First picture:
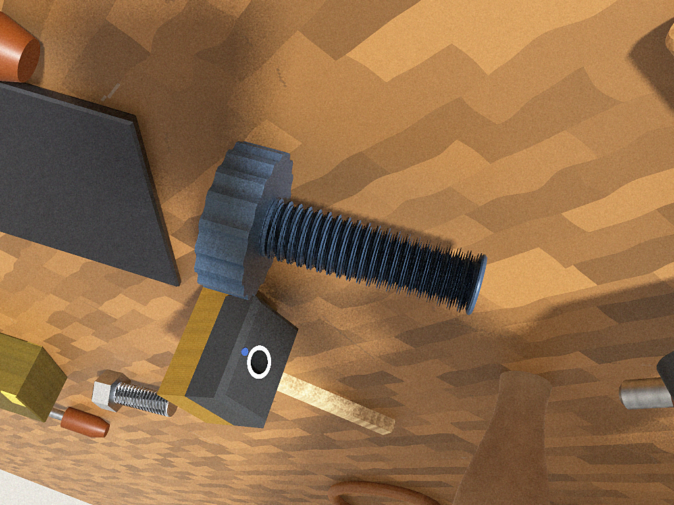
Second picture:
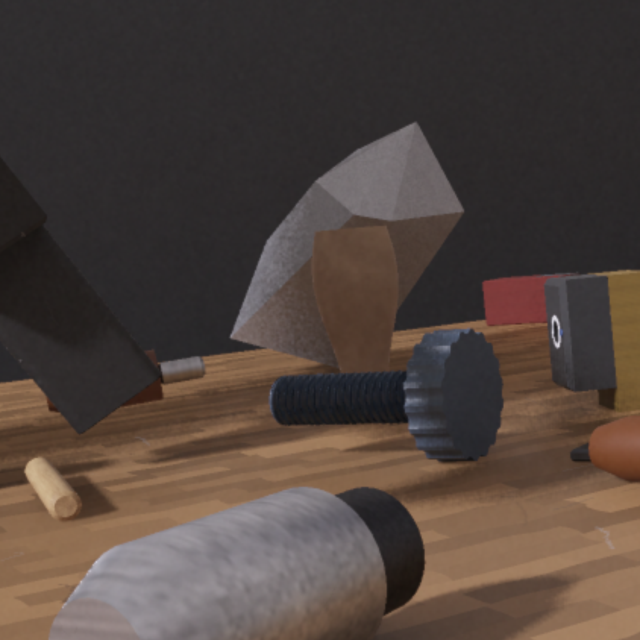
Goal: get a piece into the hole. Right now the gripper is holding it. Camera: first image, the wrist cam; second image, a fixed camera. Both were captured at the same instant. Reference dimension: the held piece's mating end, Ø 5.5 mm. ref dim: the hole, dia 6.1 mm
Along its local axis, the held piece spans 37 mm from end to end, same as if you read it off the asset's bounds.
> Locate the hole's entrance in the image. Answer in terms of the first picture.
(259, 362)
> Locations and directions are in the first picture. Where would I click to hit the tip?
(623, 394)
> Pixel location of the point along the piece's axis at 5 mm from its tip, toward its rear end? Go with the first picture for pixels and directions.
(649, 393)
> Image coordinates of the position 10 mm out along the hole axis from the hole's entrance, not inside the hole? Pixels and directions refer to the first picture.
(287, 362)
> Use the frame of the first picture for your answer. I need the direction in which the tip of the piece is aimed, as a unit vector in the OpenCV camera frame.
[-0.72, 0.19, 0.67]
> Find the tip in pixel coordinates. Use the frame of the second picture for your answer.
(204, 366)
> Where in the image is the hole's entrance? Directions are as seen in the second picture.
(556, 331)
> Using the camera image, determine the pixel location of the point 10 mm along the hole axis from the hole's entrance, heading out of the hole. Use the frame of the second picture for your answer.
(518, 335)
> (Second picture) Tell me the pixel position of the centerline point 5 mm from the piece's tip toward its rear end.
(183, 370)
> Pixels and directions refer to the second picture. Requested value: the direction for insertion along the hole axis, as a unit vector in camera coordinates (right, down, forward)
[0.95, -0.10, 0.28]
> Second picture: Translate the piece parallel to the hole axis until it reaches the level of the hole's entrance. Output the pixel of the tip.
(545, 329)
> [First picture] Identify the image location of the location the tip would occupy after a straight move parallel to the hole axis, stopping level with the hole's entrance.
(286, 381)
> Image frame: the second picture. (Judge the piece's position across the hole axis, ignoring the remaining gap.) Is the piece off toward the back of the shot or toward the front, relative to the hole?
Toward the back
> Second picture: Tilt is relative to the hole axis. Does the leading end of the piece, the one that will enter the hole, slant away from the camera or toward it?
away
